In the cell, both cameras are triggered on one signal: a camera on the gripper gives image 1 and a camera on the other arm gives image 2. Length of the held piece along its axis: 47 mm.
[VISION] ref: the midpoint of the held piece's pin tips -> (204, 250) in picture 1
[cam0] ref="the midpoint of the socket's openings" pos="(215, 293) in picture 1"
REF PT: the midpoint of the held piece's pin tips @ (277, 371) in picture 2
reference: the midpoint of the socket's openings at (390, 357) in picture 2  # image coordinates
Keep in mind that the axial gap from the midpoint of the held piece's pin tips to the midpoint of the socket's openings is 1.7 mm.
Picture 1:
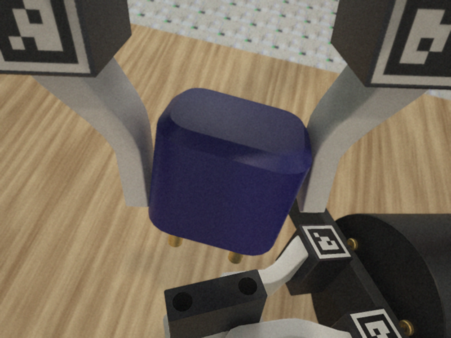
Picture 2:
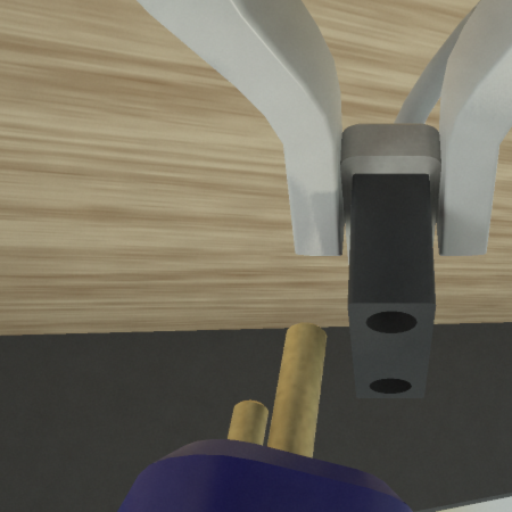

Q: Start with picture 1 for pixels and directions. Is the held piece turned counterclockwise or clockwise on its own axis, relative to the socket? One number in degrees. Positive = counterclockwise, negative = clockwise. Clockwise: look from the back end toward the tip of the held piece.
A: -26

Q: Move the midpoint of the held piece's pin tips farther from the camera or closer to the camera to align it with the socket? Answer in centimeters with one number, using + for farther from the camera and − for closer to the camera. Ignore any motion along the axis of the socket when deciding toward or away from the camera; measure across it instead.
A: -1.28

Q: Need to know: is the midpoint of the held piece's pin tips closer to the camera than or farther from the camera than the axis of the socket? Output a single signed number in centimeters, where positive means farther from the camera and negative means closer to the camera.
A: 1.28

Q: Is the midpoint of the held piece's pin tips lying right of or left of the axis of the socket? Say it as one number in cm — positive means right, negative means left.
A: -0.39

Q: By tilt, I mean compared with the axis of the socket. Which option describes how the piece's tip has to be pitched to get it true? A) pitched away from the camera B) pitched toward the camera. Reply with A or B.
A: A

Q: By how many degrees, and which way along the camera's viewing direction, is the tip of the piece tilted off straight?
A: 5° toward the camera

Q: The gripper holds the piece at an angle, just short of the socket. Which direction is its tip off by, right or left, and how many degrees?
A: Left, 9 degrees

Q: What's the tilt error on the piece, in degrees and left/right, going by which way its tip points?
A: 9° left

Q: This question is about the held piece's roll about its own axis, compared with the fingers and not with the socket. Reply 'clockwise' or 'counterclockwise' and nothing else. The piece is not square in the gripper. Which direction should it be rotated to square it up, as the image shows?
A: counterclockwise
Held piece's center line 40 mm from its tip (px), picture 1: (233, 144)
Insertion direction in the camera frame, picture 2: [0.00, -0.79, 0.61]
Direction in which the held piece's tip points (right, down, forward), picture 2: [0.04, -0.68, 0.74]
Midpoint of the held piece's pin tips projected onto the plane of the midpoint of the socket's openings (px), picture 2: (278, 357)
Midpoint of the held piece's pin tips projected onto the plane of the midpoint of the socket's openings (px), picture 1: (204, 253)

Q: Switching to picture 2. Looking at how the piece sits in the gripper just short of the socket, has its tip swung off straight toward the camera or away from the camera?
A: Its tip has swung 9° away from the camera.

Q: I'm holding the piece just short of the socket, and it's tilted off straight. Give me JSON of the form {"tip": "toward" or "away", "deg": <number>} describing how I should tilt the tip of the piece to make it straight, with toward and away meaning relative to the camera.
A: {"tip": "toward", "deg": 9}
